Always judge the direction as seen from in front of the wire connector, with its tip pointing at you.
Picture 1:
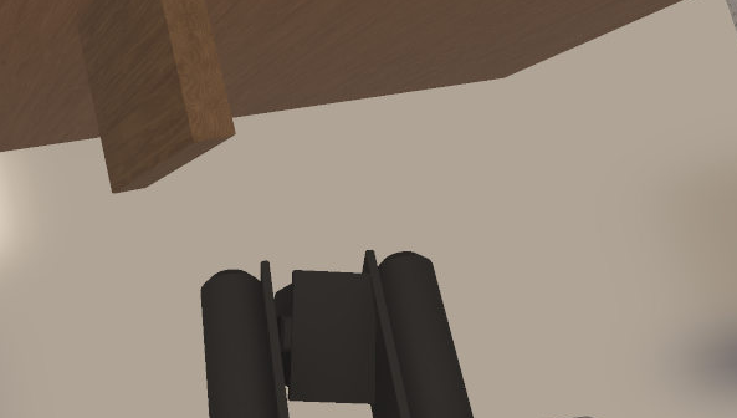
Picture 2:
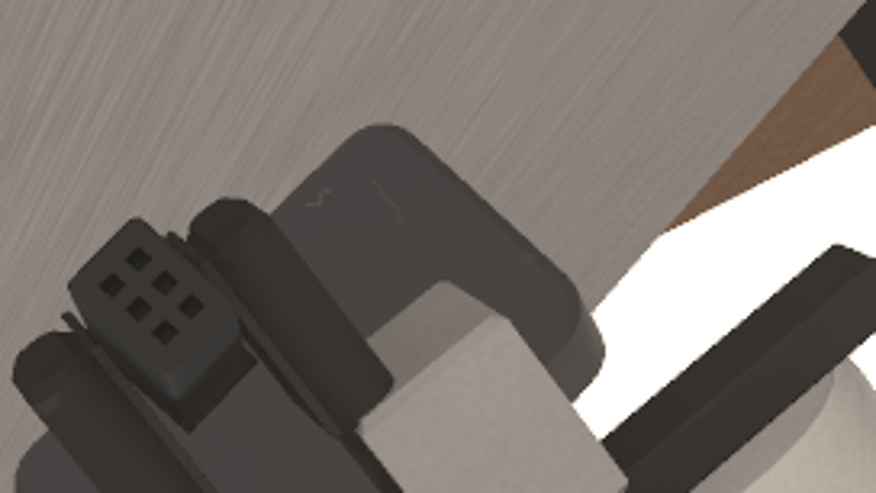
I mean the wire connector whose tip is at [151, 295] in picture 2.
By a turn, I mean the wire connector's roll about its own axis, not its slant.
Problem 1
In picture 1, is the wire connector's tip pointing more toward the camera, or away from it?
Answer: away

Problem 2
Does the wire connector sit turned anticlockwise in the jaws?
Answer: yes
